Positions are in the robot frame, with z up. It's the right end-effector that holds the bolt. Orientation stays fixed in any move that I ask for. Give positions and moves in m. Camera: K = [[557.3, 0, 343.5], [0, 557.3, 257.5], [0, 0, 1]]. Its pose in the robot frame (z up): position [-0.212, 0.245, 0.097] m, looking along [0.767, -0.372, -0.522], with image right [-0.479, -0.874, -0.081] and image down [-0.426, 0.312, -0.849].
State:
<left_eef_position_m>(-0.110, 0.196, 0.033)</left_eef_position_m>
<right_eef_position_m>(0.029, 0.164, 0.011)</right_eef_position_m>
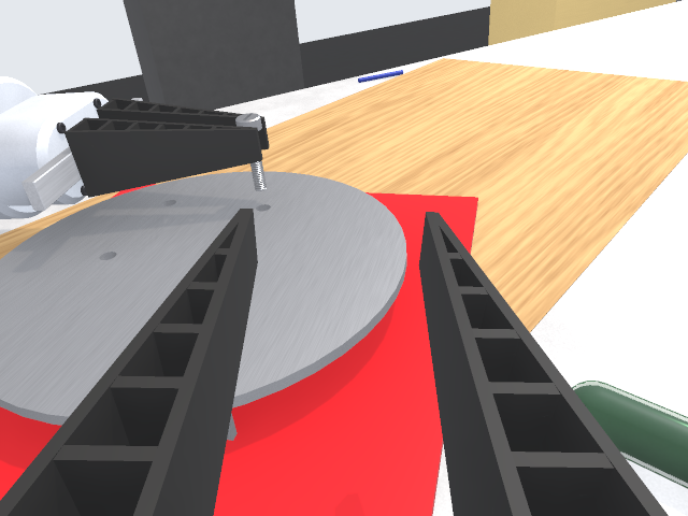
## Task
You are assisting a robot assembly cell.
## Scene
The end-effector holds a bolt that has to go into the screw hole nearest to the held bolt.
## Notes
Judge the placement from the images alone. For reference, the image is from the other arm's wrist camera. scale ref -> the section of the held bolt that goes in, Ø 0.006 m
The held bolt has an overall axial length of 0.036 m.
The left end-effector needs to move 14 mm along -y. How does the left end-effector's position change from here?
(0.000, -0.014, 0.000)
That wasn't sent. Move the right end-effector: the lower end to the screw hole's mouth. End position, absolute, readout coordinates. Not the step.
(0.026, 0.166, 0.002)
